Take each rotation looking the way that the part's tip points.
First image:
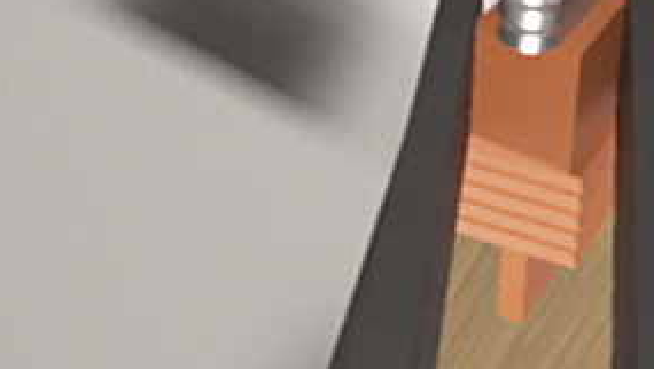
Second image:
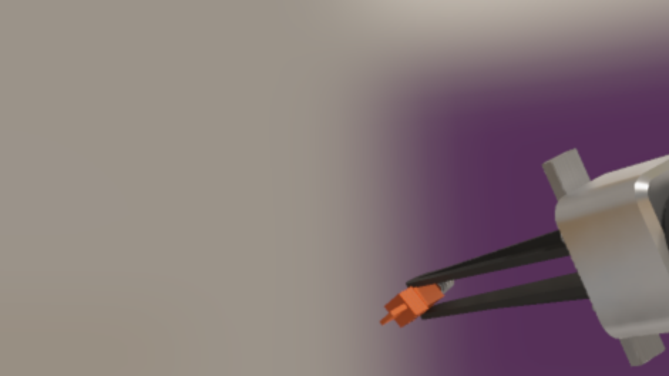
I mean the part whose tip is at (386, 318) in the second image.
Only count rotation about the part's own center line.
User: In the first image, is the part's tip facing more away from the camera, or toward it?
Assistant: away
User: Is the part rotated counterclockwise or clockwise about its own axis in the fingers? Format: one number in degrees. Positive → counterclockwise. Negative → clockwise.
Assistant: -20
